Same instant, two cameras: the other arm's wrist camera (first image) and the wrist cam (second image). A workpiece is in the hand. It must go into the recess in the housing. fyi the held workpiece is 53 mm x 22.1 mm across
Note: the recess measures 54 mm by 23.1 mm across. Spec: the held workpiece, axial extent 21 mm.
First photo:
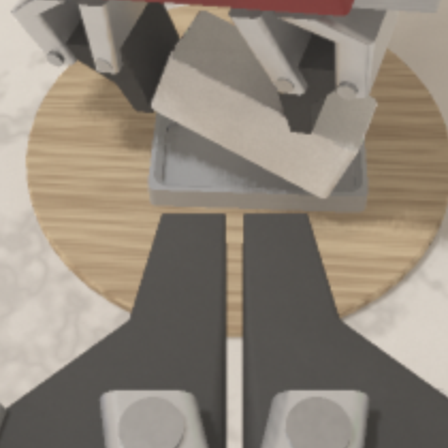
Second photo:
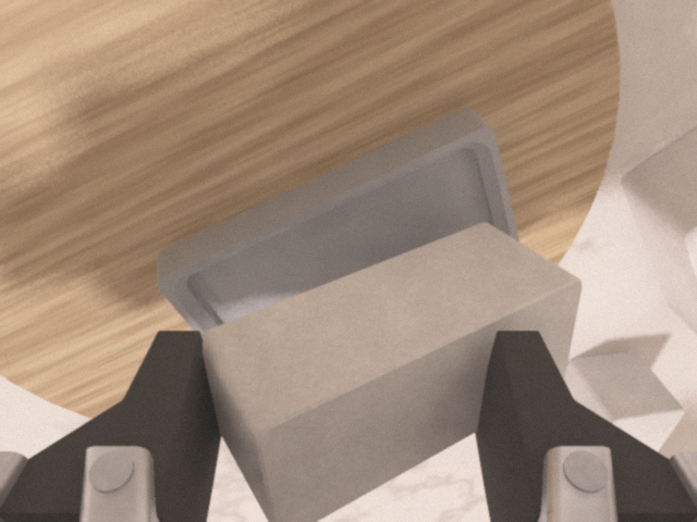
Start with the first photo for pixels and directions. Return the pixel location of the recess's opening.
(258, 151)

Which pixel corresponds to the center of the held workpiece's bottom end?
(250, 128)

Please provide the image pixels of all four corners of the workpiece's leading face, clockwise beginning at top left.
(180, 59), (348, 146), (325, 201), (148, 108)

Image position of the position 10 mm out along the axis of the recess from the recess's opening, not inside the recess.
(259, 128)

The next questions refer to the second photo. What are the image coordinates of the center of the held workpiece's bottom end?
(361, 324)

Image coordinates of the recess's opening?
(351, 264)

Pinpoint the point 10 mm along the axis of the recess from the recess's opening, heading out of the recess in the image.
(367, 301)

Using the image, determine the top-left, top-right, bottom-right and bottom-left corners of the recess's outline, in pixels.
(181, 286), (477, 148), (502, 245), (243, 364)

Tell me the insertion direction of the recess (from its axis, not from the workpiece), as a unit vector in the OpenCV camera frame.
[-0.25, -0.61, 0.75]

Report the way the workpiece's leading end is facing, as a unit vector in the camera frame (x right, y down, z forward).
[-0.51, -0.46, 0.73]

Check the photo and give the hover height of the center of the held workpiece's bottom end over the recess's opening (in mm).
12.2 mm

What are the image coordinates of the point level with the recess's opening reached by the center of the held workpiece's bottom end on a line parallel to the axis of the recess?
(343, 277)

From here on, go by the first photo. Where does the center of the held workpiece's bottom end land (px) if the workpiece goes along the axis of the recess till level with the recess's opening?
(250, 156)

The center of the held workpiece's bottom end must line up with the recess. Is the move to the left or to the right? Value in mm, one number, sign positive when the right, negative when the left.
2.4

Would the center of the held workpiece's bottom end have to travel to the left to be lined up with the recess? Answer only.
no

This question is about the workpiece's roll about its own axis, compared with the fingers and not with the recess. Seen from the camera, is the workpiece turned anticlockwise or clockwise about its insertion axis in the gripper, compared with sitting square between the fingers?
Anticlockwise

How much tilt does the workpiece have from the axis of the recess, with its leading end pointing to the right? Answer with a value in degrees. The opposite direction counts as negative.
-17.4

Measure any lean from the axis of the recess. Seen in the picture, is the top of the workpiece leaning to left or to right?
right

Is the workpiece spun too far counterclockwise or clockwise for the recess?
Clockwise

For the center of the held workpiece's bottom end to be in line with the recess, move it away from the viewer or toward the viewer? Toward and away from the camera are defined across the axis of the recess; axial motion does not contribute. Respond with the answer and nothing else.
away

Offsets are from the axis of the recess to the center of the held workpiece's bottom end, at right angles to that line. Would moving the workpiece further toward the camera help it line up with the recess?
No
